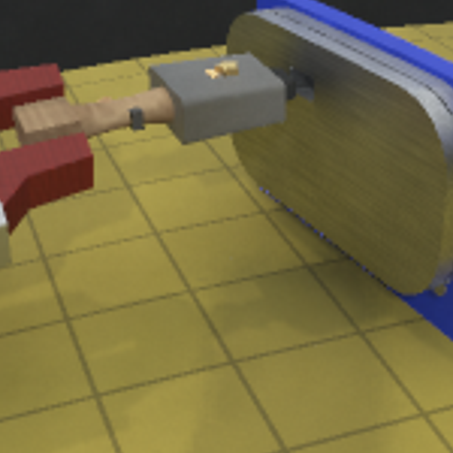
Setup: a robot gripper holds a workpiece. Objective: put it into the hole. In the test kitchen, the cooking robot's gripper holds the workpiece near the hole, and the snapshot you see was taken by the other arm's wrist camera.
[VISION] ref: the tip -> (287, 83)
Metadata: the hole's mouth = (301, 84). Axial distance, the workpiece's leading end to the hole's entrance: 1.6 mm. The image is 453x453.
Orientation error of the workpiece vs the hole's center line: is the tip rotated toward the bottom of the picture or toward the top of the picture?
Down
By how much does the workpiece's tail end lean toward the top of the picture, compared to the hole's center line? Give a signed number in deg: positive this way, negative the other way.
2
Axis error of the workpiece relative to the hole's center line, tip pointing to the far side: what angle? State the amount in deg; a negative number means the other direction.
-6
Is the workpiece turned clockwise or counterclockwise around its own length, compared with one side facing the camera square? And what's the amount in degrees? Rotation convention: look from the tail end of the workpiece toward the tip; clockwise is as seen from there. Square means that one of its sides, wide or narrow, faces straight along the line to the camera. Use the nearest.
Unclear from this view: probably between 43 degrees clockwise and 9 degrees clockwise. A closer look or another angle would help.
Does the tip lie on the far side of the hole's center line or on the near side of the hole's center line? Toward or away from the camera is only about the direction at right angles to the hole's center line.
Far side
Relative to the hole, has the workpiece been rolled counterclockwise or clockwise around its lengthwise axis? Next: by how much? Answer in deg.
Hard to tell from this view: probably between 22 degrees clockwise and 12 degrees counterclockwise. A closer look or another angle would help.
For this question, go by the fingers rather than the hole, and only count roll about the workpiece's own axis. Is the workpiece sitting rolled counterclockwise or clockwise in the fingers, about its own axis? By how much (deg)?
Hard to tell from this view: probably between 1 degree counterclockwise and 35 degrees counterclockwise. I'd look again from closer, or from another side.
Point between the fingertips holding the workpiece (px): (73, 124)
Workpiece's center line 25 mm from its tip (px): (199, 98)
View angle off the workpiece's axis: 67 degrees
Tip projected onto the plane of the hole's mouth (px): (292, 81)
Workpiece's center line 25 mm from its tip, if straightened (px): (204, 101)
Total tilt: 7 degrees
